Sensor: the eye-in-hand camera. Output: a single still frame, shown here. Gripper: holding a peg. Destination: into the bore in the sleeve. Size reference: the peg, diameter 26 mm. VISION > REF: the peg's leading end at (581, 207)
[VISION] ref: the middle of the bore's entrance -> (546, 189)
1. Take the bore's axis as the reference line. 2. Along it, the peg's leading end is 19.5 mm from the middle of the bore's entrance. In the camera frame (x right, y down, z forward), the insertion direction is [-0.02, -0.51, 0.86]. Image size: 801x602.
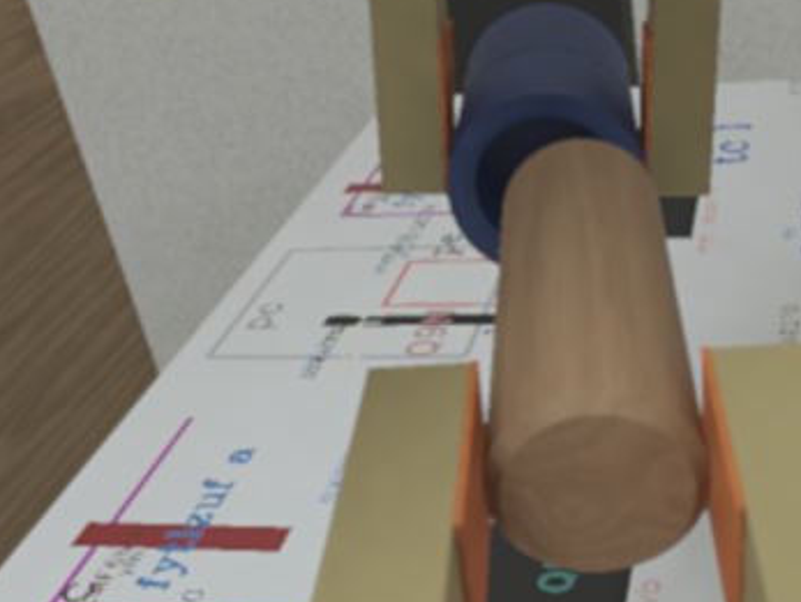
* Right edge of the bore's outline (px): (619, 188)
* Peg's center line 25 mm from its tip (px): (585, 276)
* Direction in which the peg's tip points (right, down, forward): [-0.03, -0.50, 0.86]
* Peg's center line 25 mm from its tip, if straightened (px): (584, 277)
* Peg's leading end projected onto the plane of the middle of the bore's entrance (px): (579, 162)
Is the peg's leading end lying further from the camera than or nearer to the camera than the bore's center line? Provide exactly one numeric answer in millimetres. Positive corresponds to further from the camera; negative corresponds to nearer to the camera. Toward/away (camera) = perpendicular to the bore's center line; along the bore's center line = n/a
-5
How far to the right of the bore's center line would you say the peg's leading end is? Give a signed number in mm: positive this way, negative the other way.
6
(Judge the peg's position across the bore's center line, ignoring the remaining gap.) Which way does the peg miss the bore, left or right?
right
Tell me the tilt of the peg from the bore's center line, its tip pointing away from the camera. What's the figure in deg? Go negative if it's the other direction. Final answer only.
0
